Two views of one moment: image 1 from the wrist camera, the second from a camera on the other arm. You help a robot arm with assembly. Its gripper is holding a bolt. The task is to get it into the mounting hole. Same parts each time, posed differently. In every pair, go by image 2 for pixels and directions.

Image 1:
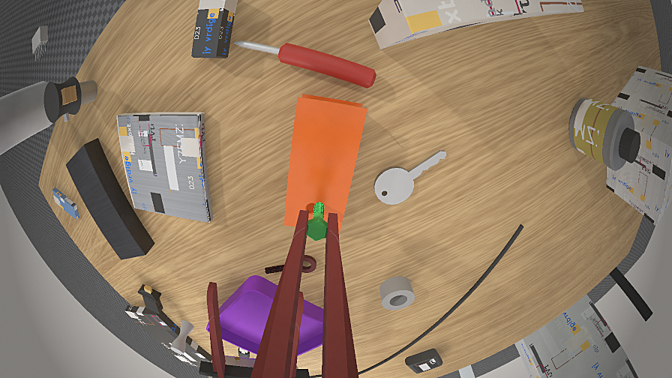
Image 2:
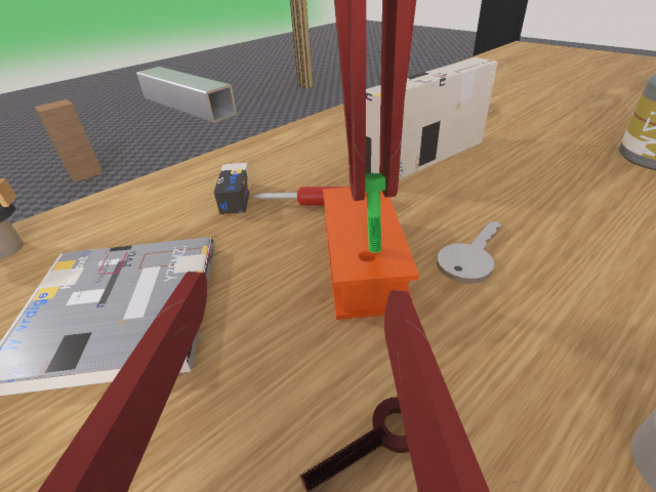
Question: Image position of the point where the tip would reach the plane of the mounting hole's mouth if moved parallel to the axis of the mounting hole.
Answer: (375, 251)

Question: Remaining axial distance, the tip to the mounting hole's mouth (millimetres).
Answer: 0.7 mm

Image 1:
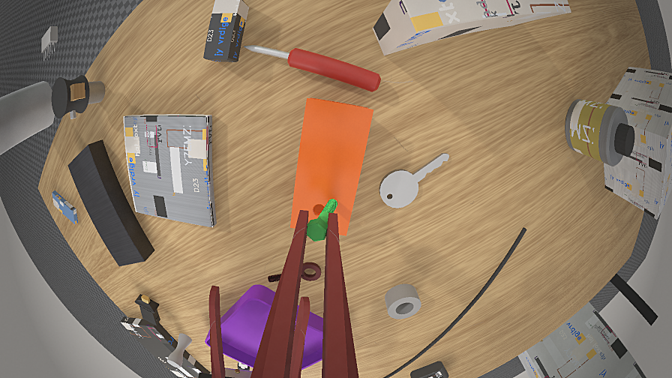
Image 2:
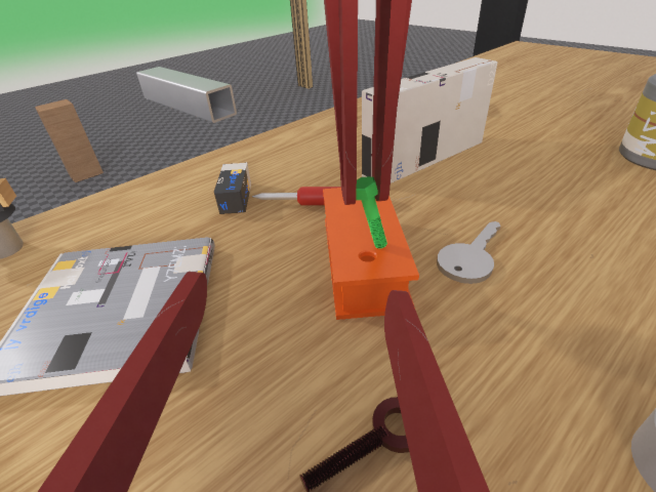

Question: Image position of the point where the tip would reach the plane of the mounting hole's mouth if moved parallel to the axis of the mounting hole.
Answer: (381, 245)

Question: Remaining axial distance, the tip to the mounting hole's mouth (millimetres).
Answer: 0.8 mm

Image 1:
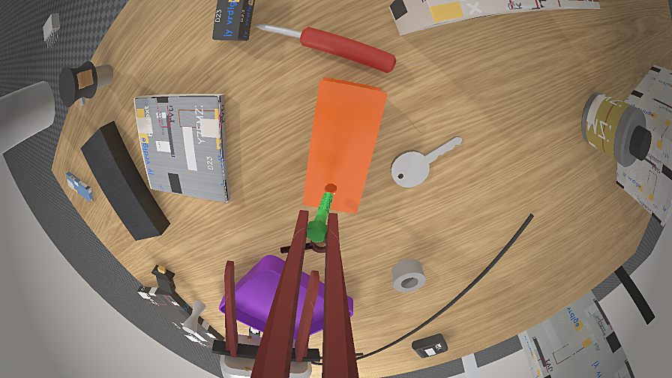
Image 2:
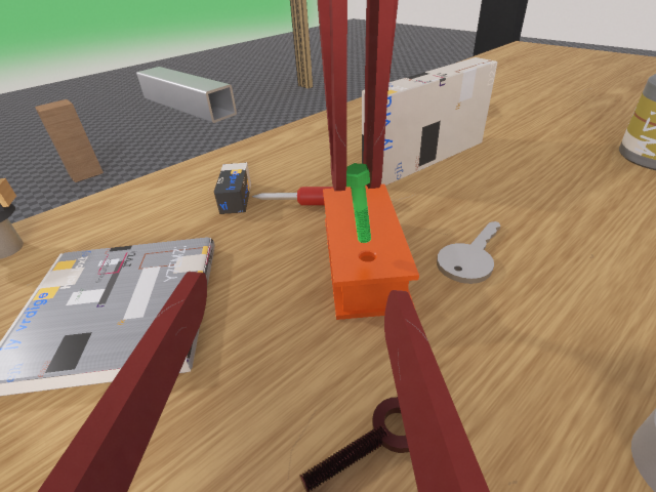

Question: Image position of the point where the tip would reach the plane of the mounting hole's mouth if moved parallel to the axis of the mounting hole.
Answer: (364, 255)

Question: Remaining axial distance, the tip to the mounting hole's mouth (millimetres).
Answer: 9.1 mm

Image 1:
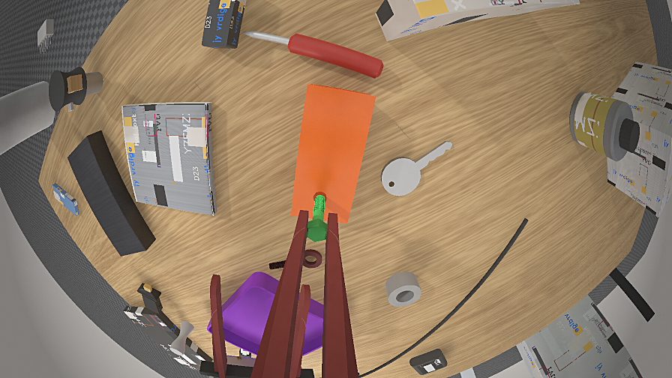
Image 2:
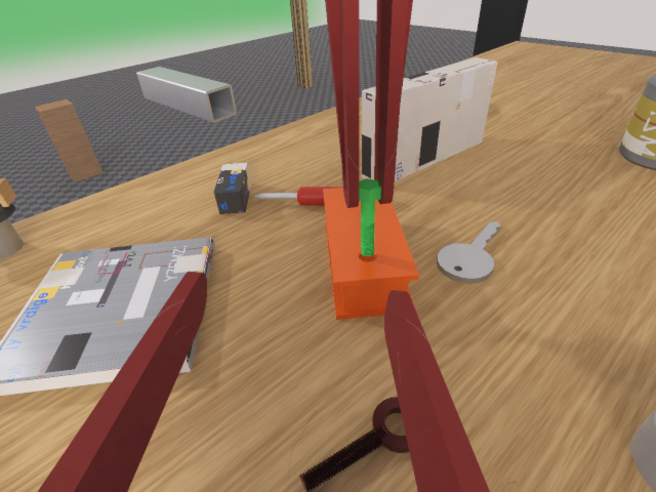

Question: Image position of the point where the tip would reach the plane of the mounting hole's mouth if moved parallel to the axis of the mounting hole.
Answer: (367, 255)

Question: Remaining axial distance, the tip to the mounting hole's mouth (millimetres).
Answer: 1.8 mm
